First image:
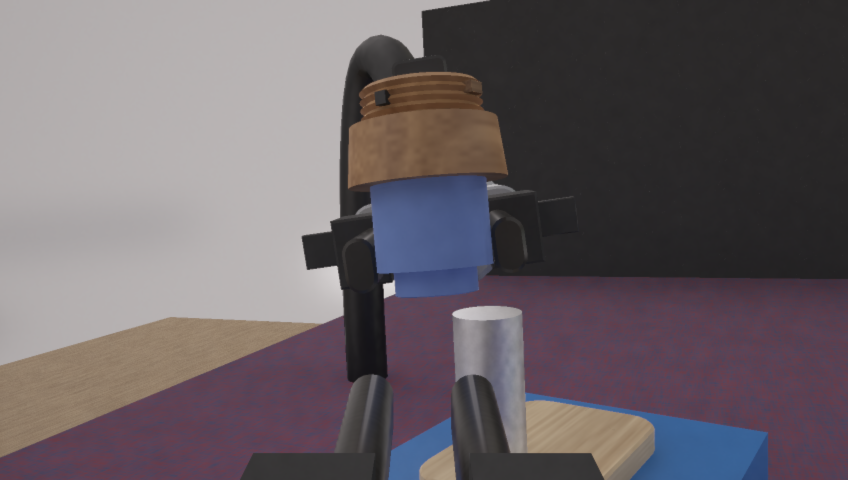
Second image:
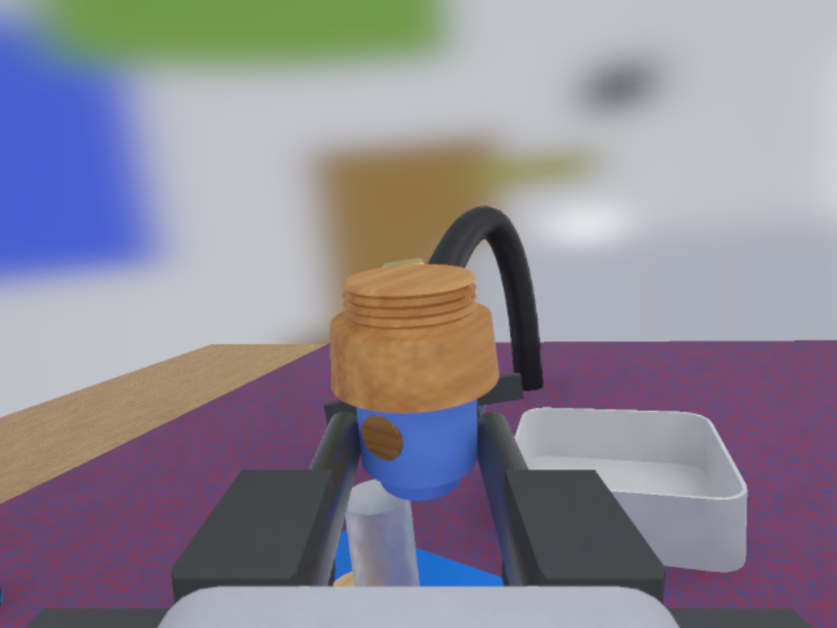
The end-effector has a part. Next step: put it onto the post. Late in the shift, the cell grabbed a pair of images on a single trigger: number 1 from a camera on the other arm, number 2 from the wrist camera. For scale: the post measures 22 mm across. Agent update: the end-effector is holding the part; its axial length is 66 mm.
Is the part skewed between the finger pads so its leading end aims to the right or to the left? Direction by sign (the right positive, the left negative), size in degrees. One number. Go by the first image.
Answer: -3
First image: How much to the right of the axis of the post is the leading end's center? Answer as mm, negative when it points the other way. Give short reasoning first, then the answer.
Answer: Leading end at (437, 293), post at (487, 312)
Gap along the axis ≈ 6.6 mm
Pushed straight on, it lands at (438, 313)
Its miss has a component of 48.8 px to the left
Scale that way ≈ 3.15 px/mm
Offset = 48.8 / 3.15 = 15.5 mm
So: -15.5
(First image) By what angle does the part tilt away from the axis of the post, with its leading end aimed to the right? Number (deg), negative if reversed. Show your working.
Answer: Leading end at (437, 293)
50 mm back along its center line: (424, 137)
If it were straight, that would be at (429, 135)
The difference has a component of 5.9 px to the left
At about 3.16 px/mm, that's 5.9 / 3.16 = 1.9 mm
Its top leans asin(1.9 / 50) = 2° that way, so its leading end points to the right
So: 2
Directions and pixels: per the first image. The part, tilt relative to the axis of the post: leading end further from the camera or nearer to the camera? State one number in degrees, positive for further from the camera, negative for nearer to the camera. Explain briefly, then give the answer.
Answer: If it were straight, the part would be seen about 80° from end-on
It's seen about 86° from end-on
Its top leans 86 - 80 = 6° further from the camera, so its leading end points nearer to the camera
So: -6
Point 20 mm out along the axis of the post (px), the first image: (484, 250)
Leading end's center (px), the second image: (421, 475)
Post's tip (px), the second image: (376, 495)
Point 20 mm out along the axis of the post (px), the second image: (369, 439)
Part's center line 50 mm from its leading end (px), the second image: (411, 328)
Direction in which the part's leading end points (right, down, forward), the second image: [0.06, 0.96, 0.27]
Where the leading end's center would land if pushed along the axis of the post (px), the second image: (423, 494)
